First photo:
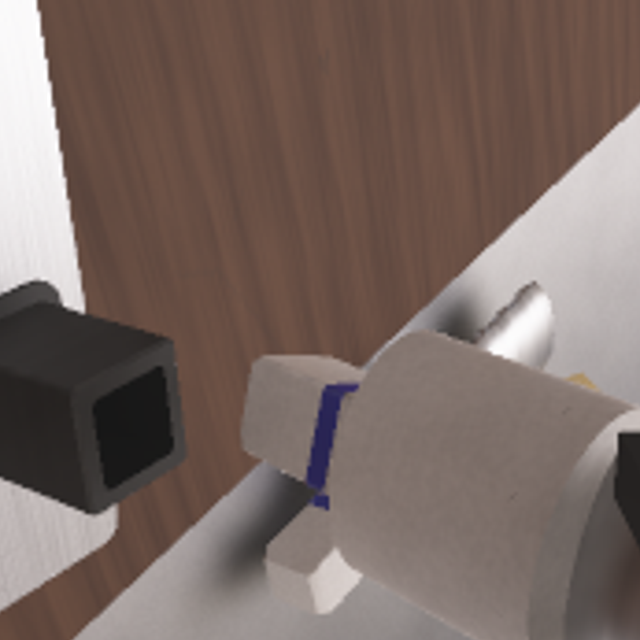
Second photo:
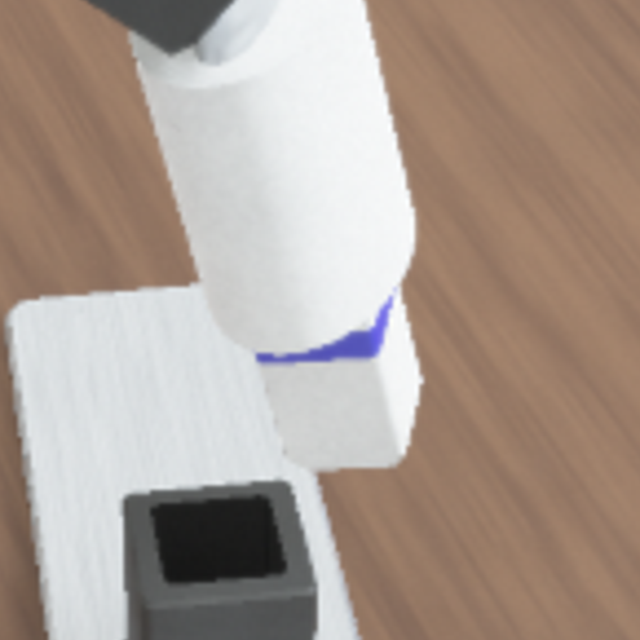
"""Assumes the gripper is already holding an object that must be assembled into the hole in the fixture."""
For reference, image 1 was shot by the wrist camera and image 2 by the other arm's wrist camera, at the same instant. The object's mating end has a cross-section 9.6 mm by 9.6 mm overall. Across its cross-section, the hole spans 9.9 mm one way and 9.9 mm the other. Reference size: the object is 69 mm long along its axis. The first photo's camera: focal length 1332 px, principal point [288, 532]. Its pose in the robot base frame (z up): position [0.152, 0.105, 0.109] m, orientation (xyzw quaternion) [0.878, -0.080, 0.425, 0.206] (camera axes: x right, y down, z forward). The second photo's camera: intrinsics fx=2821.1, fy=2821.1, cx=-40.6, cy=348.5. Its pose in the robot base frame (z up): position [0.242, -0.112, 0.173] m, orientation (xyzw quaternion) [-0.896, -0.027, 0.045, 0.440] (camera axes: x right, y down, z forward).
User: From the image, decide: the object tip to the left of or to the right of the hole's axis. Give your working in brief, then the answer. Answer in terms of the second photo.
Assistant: Tip at [357, 435], hole at [217, 539]
Gap along the axis ≈ 8.9 mm
Pushed straight in, it lands at [354, 521]
Its miss has a component of 136.4 px to the right
Scale that way ≈ 12.56 px/mm
Offset = 136.4 / 12.56 = 10.9 mm
So: right
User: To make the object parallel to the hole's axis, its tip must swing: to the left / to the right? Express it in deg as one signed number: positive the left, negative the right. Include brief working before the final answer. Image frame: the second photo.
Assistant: Tip at [357, 435]
30 mm back along its center line: [274, 122]
If it were straight, that would be at [369, 112]
The difference has a component of 94.8 px to the left
At about 13.97 px/mm, that's 94.8 / 13.97 = 6.8 mm
Its tail end leans asin(6.8 / 30) = 13° that way, so its tip points to the right
So: 13
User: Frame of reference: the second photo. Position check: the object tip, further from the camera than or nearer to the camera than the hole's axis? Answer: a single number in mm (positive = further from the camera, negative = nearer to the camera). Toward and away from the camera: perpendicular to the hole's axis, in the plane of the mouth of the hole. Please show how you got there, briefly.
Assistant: The second photo: tip at [357, 435], hole at [217, 539]
The first photo: tip at [277, 398], hole at [134, 427]
Let g be the gap along the axis, d the offset away from the second photo's camera, and s the offset to the right in the second photo
s ≈ 10.9 mm
In the second photo it looks 8.2 mm out along the axis: 0.75 g + 0.66 d - 0.02 s = 8.2
In the first photo it looks 12.2 mm out along the axis: 0.75 g - 0.31 d + 0.58 s = 12.2
Solving: g = 8.9 mm, d = 2.6 mm
So: 2.6
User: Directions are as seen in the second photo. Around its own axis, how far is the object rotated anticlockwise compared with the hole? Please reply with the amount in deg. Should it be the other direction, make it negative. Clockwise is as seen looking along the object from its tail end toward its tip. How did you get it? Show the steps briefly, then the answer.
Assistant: Across its tip, its midline runs from [309, 437] to [406, 433]
Matched to the hole, that would run from [309, 448] to [406, 422]
So it's rolled about 19° clockwise
So: -19
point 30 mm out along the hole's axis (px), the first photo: [387, 516]
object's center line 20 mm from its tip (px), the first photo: [416, 463]
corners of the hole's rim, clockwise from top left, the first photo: [91, 402], [163, 362], [174, 451], [105, 493]
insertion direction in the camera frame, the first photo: [-0.78, -0.29, 0.55]
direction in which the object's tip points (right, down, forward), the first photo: [-0.62, -0.36, 0.70]
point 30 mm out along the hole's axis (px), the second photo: [217, 233]
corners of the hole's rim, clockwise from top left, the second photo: [149, 504], [269, 494], [289, 575], [164, 586]
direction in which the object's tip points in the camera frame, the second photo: [0.28, 0.77, 0.57]
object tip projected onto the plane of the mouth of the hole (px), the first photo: [209, 377]
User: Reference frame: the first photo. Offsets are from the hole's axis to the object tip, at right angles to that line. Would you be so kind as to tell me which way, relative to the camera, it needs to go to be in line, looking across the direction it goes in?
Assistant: Toward the camera
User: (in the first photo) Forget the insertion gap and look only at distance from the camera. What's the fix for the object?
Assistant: Move it toward the camera.
